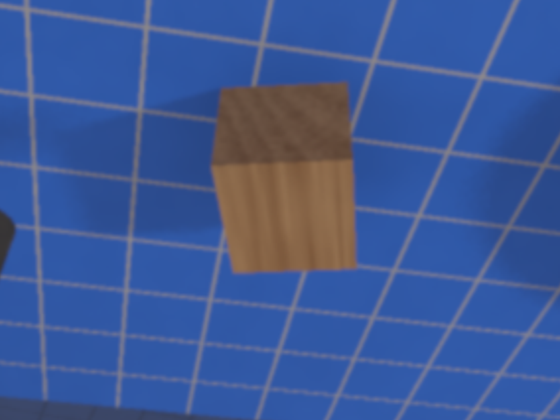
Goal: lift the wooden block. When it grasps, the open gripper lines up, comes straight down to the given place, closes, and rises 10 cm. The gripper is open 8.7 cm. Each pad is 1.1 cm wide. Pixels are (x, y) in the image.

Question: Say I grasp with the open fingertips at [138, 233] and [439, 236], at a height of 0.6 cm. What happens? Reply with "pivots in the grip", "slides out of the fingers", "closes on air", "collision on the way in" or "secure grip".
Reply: closes on air
